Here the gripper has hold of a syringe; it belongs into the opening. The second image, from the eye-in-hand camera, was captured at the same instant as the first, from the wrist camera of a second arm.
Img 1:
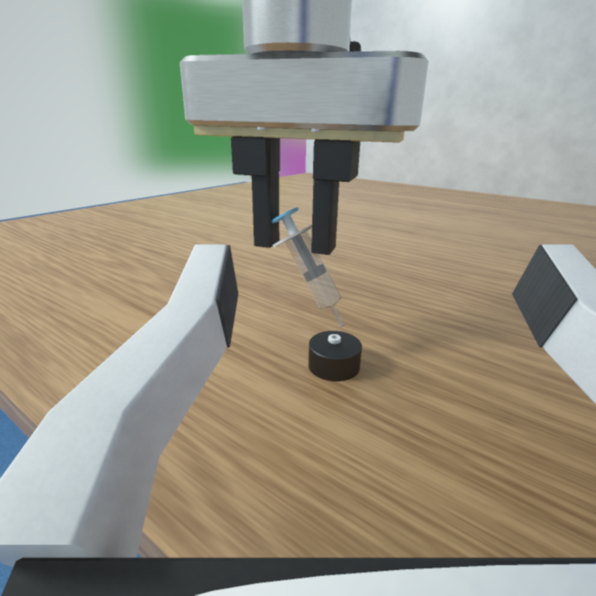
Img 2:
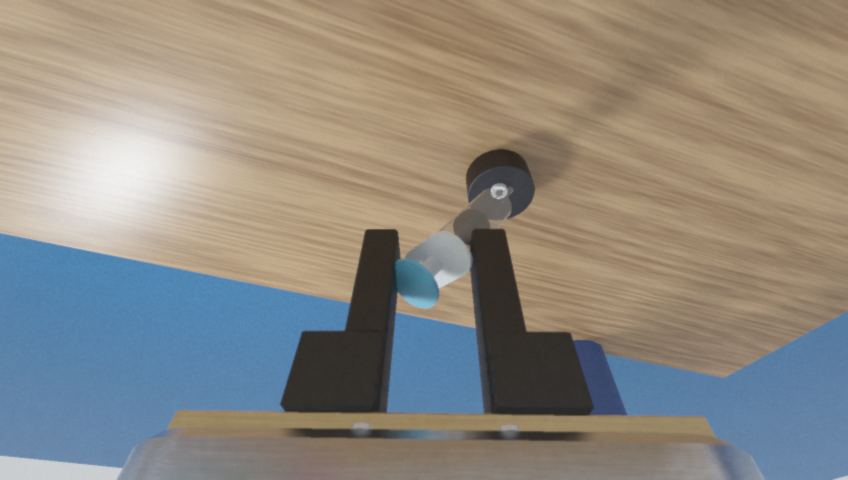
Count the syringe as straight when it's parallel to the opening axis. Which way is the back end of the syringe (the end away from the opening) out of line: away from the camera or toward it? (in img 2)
Toward it
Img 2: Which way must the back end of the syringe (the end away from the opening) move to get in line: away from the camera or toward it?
Away from the camera
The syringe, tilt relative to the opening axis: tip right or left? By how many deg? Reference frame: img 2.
29° right
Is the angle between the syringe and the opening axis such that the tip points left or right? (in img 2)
right
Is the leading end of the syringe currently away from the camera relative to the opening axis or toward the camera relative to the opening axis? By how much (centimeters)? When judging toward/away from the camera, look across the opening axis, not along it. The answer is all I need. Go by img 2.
0.5 cm toward
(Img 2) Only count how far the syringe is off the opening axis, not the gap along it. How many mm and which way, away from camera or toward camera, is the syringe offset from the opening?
5 mm toward the camera.
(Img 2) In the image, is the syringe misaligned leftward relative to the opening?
No
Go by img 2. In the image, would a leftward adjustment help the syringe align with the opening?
Yes
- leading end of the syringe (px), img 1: (342, 326)
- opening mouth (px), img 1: (334, 337)
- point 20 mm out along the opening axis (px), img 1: (336, 311)
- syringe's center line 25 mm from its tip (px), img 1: (326, 295)
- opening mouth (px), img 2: (499, 192)
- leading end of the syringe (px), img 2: (510, 189)
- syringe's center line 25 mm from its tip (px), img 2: (489, 210)
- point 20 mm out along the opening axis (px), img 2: (504, 215)
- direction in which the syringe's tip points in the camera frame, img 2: [0.56, -0.49, 0.67]
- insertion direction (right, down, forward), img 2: [0.02, -0.68, 0.73]
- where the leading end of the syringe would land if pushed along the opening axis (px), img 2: (508, 182)
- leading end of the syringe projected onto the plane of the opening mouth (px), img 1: (342, 333)
